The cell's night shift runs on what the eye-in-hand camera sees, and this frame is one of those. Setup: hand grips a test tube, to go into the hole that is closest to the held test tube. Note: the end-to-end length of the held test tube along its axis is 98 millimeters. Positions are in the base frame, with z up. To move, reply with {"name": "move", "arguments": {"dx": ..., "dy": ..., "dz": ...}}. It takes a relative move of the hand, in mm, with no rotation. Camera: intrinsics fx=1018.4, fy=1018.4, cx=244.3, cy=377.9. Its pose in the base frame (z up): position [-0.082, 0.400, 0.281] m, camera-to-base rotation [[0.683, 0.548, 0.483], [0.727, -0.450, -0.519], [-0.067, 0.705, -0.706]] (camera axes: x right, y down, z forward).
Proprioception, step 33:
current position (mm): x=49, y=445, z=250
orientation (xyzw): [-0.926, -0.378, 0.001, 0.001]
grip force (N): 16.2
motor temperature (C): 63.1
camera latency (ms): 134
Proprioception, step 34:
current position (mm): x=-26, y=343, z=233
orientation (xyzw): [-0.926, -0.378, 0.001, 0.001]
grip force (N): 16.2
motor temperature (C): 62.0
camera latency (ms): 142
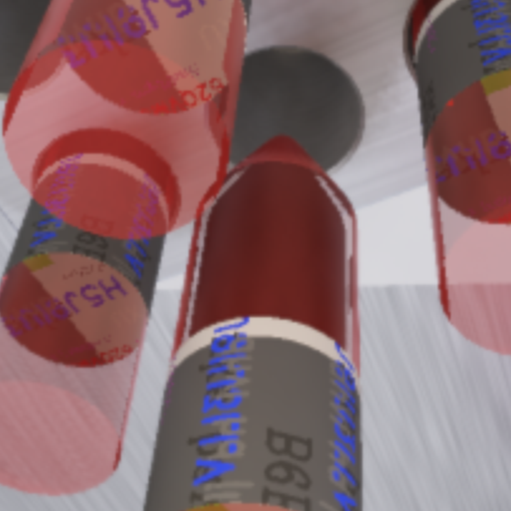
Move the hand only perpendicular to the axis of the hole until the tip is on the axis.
{"name": "move", "arguments": {"dx": 0, "dy": 0, "dz": 0}}
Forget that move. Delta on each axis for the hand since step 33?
x=-75, y=-102, z=-17
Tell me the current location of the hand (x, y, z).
x=-26, y=343, z=233
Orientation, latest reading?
[-0.926, -0.378, 0.001, 0.001]
